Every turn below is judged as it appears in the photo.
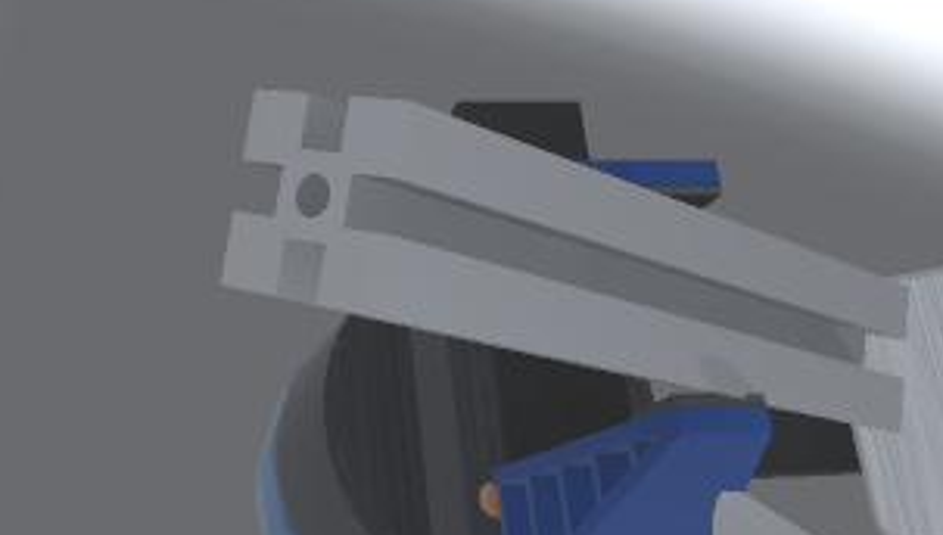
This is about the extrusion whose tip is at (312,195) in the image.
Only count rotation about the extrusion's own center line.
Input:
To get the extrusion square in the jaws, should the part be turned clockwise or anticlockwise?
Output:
anticlockwise

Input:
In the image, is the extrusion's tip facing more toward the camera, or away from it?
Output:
toward
